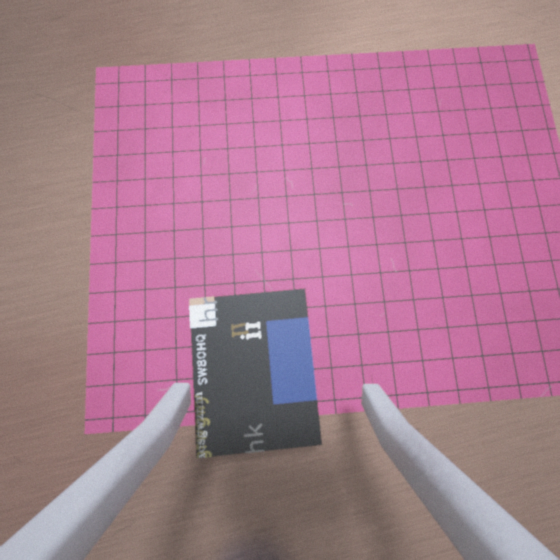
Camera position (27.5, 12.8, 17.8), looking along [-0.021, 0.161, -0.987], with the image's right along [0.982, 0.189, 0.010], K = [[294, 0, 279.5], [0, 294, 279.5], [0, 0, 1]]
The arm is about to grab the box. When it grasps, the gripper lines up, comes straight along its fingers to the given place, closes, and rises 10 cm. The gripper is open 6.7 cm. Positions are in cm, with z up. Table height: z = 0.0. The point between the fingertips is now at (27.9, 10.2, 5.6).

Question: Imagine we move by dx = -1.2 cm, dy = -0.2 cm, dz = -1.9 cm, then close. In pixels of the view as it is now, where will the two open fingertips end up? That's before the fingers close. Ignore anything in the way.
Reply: (175, 385) and (322, 386)

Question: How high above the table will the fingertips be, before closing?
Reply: 3.8 cm

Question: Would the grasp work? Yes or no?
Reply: No

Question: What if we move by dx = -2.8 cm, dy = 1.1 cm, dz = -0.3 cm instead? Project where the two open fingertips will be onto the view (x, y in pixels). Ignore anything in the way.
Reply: (133, 351) and (296, 352)

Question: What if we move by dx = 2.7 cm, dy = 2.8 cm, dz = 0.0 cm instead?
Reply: (273, 337) and (437, 338)

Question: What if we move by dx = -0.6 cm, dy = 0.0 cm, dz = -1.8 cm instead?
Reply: (189, 383) and (337, 383)

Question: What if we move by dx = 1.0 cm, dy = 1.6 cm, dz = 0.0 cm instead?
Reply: (224, 358) and (392, 359)

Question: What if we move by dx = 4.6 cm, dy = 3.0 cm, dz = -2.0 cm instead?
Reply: (314, 339) and (455, 340)

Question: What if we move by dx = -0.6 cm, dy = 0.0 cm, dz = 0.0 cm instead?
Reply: (176, 391) and (347, 392)
